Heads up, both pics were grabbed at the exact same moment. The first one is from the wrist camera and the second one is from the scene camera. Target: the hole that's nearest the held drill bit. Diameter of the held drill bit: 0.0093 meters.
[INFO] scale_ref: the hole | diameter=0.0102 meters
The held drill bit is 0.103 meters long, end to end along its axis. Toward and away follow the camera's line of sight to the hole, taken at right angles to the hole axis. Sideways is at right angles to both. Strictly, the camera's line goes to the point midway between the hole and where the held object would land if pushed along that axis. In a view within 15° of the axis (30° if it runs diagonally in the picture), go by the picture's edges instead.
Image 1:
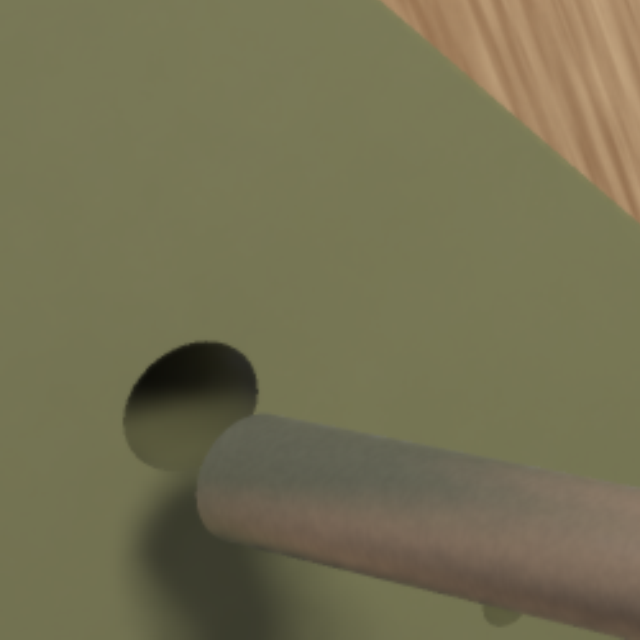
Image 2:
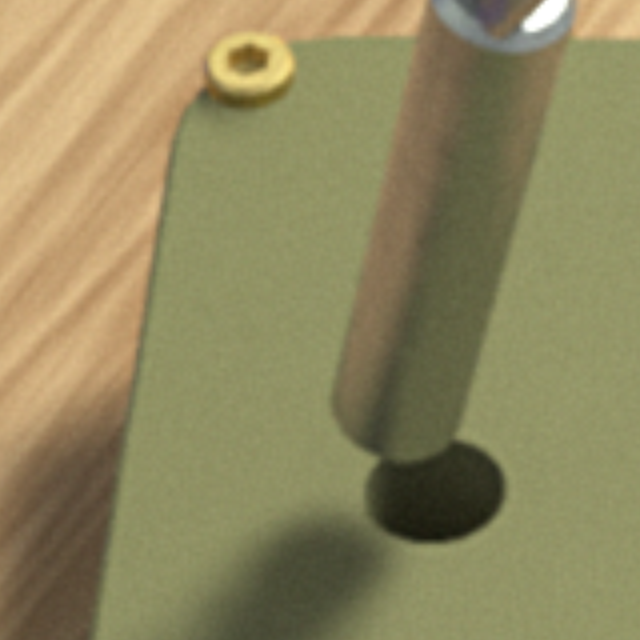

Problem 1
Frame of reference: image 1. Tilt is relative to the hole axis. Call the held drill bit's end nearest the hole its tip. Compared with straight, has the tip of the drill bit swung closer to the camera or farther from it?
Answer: closer

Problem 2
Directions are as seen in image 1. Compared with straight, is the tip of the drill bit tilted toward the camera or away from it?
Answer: The tip is tilted 6° toward the camera.

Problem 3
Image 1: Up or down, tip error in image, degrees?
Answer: Down 13°

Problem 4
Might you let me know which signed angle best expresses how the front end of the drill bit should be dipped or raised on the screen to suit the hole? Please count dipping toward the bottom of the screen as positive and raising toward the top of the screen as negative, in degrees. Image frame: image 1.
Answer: -13°

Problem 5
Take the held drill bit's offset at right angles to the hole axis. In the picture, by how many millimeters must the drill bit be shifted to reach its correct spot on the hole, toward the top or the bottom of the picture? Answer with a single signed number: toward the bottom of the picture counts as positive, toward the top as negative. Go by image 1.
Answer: -2 mm
